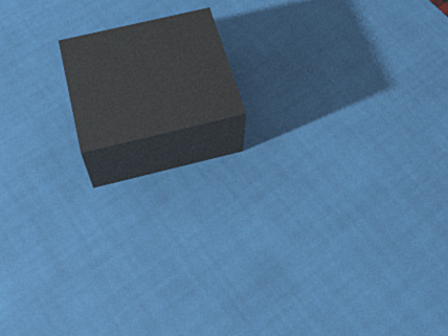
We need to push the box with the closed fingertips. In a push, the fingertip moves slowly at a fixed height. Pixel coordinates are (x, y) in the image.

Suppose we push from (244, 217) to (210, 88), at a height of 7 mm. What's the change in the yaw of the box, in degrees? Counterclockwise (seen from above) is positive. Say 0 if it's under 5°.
43
